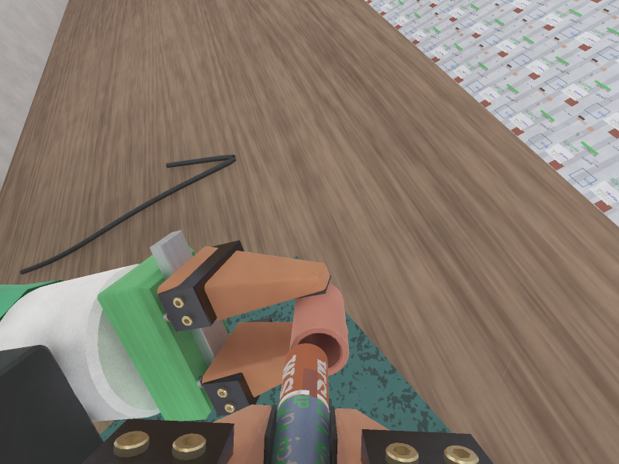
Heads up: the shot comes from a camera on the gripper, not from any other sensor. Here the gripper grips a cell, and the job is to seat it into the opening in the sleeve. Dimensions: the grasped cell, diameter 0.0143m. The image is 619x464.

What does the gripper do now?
Move the cell 4.2 mm to the right and 1.8 mm toward the viewer. Then guide it straight in.
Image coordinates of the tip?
[306, 360]
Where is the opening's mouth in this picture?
[319, 353]
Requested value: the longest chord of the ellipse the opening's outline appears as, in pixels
44 px
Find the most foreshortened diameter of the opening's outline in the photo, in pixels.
37 px
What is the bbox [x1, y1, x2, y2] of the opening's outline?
[297, 334, 341, 371]
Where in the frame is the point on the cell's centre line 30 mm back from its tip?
[302, 434]
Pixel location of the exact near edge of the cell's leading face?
[306, 342]
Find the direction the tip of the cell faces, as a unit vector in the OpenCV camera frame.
[0.03, -0.32, 0.95]
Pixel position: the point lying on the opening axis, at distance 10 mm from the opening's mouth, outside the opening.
[319, 372]
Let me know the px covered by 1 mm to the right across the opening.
3.0
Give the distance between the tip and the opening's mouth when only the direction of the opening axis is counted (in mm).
2.0 mm
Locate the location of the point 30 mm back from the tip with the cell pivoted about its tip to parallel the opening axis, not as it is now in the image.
[302, 434]
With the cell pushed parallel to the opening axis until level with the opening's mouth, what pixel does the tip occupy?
[306, 357]
